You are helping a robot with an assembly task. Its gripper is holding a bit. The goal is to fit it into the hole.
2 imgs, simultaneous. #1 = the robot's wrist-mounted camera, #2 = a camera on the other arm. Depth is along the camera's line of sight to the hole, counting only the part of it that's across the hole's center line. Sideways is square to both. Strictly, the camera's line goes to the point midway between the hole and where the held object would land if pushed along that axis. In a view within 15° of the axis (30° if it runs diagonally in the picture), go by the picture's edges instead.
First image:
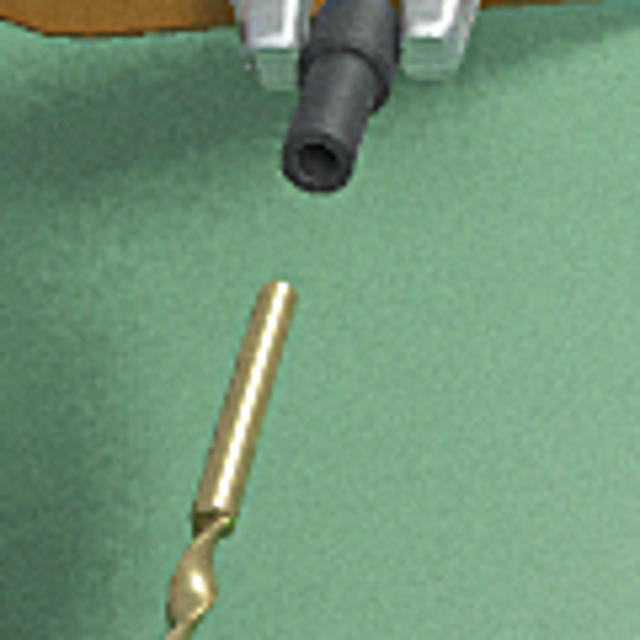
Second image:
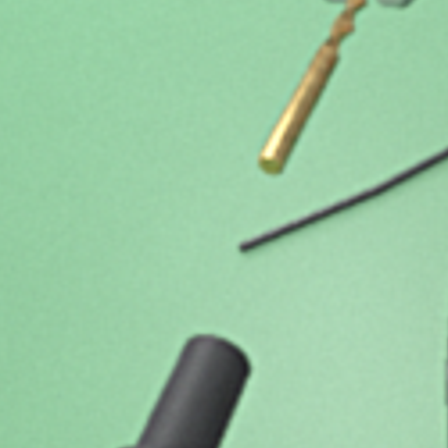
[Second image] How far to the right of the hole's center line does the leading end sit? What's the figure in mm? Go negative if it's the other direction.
-4.1
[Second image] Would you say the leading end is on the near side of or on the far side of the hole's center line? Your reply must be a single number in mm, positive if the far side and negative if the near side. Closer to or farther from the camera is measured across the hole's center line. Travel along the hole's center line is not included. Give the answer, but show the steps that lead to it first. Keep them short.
The second image: leading end at [269, 165], hole at [217, 360]
The first image: leading end at [278, 294], hole at [316, 163]
Let g be the gap along the axis, d the offset away from the second image's camera, and s the offset to the right in the second image
s ≈ -4.1 mm
In the second image it looks 23.0 mm out along the axis: 0.78 g - 0.62 d - 0.01 s = 23.0
In the first image it looks 11.0 mm out along the axis: 0.57 g + 0.54 d + 0.62 s = 11.0
Solving: g = 26.8 mm, d = -3.3 mm
Answer: -3.3
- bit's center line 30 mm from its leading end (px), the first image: [199, 569]
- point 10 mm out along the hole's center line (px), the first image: [297, 223]
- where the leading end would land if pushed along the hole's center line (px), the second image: [188, 323]
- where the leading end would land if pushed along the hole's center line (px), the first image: [332, 120]
